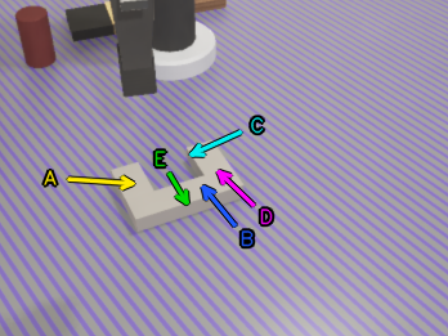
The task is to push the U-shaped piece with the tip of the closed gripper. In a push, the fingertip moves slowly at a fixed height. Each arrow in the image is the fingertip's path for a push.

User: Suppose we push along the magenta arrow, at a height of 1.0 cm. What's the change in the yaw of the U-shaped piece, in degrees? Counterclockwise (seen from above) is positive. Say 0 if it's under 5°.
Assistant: 30
